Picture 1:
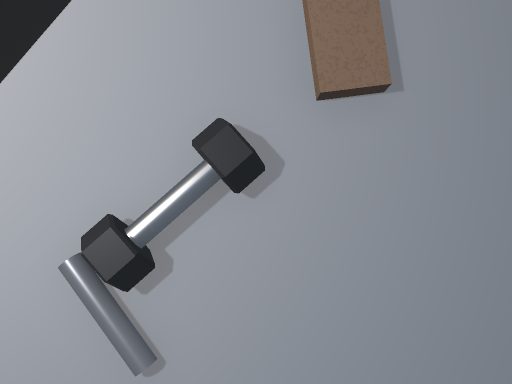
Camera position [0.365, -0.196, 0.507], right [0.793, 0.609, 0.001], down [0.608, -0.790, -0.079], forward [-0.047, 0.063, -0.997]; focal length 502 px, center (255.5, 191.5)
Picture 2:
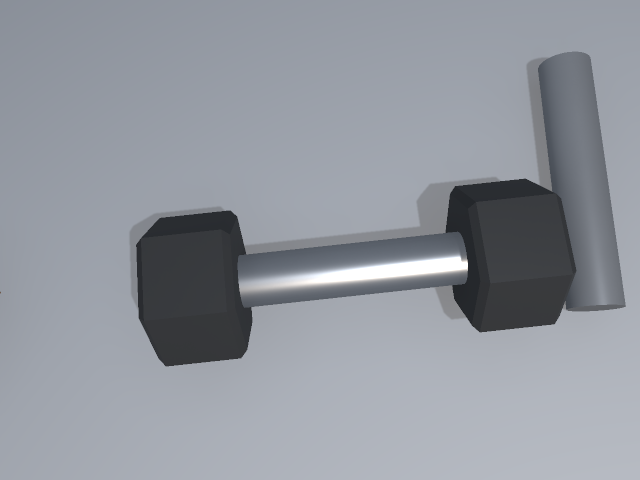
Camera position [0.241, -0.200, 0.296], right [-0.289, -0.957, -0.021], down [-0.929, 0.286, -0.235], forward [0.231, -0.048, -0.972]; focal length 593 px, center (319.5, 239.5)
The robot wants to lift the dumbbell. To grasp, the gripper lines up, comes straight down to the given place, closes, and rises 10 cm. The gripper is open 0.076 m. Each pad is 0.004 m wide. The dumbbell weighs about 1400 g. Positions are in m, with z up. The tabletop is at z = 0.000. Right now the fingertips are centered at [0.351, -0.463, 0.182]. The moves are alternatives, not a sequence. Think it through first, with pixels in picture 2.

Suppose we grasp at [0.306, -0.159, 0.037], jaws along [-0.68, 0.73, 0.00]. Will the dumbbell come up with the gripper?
Open fingertips: [156, 342] and [248, 196]
Their height above the table: 0.037 m
Way in: a finger hits the dumbbell at [155, 343].
Answer: No.

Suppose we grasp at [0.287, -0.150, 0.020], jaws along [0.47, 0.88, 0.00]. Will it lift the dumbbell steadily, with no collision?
Open fingertips: [124, 303] and [282, 335]
Their height above the table: 0.020 m
Way in: clear.
The fingers overlap it by 0.039 m from their tips.
Width at the pads: 0.042 m
Once gripped, the pads press on it about 15° from head-on.
Weight: about 1400 g
Center of mass: [351, 269], 0.071 m horizontally from the middle of where it's gripped
That's more twist than the pads can resist.
Answer: No
